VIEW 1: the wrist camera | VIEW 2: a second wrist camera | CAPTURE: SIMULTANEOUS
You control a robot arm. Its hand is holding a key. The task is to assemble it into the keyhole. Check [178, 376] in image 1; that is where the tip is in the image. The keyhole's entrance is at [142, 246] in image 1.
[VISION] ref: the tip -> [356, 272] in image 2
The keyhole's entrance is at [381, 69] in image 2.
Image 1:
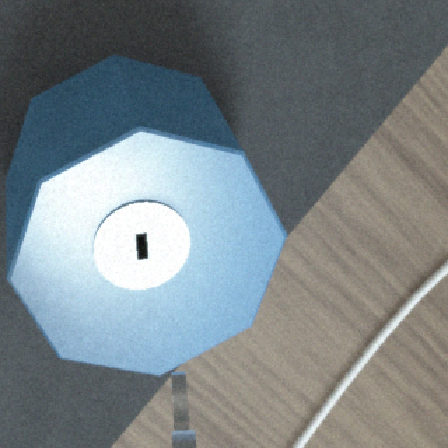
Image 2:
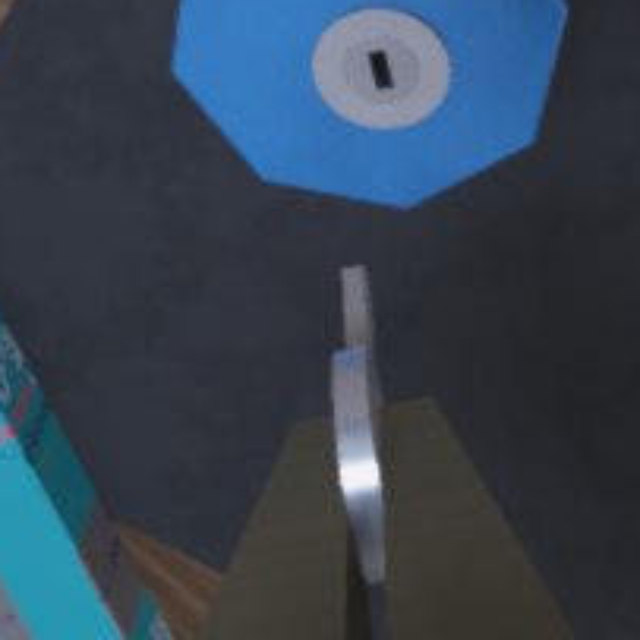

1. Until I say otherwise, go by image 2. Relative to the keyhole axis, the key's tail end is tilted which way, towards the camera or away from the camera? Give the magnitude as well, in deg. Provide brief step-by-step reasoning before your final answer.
Tip at [356, 272]
30 mm back along its center line: [369, 469]
If it were straight, that would be at [330, 477]
The difference has a component of 11.3 px towards the camera
At about 7.39 px/mm, that's 11.3 / 7.39 = 1.5 mm
Its tail end leans asin(1.5 / 30) = 3° that way, so its tip points away from the camera
Final answer: 3° towards
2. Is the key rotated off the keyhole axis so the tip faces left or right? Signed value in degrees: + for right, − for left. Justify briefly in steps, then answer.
Tip at [356, 272]
30 mm back along its center line: [369, 469]
If it were straight, that would be at [330, 477]
The difference has a component of 37.9 px right
At about 9.79 px/mm, that's 37.9 / 9.79 = 3.9 mm
Its tail end leans asin(3.9 / 30) = 7° that way, so its tip points left
Final answer: -7
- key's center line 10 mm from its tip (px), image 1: [181, 417]
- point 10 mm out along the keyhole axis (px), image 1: [148, 271]
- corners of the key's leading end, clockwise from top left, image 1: [171, 372], [185, 371], [185, 380], [171, 381]
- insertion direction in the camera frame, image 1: [-0.17, -0.28, 0.95]
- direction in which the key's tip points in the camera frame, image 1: [-0.04, -0.29, 0.96]
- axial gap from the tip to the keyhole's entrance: 44.7 mm
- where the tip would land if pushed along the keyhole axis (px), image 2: [382, 73]
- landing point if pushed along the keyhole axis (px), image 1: [141, 244]
